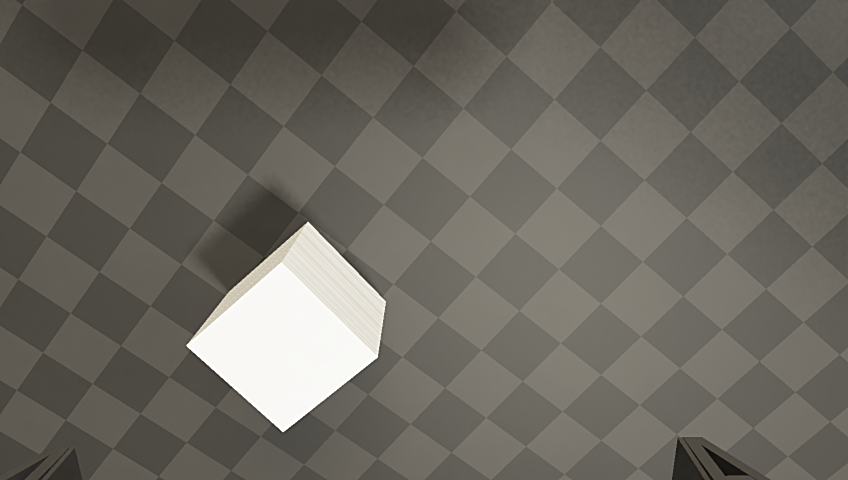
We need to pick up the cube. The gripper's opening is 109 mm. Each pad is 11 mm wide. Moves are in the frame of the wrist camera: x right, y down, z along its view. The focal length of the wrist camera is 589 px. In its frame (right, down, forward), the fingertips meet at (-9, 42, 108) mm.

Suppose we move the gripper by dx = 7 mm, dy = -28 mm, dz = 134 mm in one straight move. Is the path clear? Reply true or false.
false

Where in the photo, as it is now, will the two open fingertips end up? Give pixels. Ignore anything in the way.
(287, 274) and (552, 270)

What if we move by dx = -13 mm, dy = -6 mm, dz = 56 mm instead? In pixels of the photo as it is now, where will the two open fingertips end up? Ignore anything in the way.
(149, 371) and (540, 365)

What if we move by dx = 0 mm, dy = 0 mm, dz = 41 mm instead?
(175, 408) and (604, 401)

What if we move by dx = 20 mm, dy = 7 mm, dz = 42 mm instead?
(256, 433) and (682, 426)

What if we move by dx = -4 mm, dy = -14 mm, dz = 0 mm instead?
(59, 396) and (651, 386)

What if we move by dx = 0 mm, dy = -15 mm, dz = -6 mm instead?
(61, 401) and (687, 390)
